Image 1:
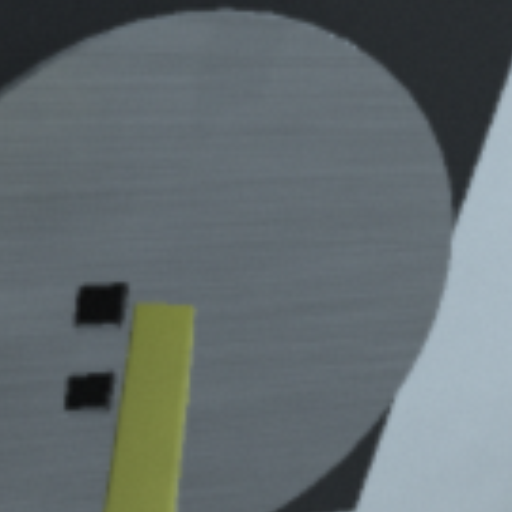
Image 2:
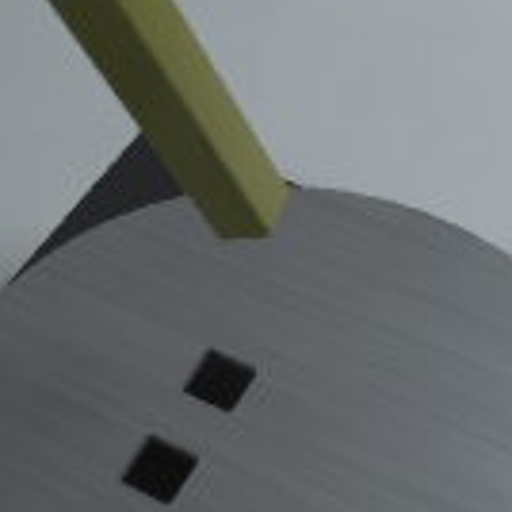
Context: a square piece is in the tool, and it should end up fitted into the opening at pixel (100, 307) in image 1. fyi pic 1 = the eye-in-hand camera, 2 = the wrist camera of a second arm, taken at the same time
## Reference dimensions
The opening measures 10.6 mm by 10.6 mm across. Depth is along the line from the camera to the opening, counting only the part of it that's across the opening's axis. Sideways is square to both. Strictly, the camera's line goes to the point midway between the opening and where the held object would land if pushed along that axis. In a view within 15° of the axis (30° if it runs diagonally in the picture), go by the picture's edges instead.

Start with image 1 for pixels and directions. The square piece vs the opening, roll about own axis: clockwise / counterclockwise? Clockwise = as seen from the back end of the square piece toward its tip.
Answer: Counterclockwise
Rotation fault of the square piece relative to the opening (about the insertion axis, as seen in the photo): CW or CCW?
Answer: CCW
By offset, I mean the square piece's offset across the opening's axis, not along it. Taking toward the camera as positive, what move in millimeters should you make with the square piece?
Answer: -11.3 mm
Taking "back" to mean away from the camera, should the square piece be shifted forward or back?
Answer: back
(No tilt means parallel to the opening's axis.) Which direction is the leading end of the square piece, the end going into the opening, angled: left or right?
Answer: right
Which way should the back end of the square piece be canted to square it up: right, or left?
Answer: It should be canted right.
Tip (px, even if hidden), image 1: (163, 325)
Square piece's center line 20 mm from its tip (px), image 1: (153, 407)
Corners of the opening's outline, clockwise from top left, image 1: (77, 285), (129, 282), (122, 329), (72, 333)
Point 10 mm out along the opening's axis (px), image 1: (118, 335)
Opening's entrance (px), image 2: (219, 379)
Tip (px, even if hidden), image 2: (254, 216)
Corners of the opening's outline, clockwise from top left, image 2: (208, 347), (259, 370), (230, 414), (178, 389)
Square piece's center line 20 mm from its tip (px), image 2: (193, 123)
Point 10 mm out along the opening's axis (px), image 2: (216, 346)
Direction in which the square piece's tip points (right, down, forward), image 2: [0.45, 0.53, 0.72]
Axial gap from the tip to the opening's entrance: 28.4 mm
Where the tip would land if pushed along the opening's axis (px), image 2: (255, 325)
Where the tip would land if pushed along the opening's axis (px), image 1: (109, 243)
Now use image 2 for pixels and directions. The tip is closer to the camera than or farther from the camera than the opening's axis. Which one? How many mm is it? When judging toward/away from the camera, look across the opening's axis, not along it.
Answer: 11.9 mm farther
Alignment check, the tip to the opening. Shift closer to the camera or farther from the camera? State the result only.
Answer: Closer
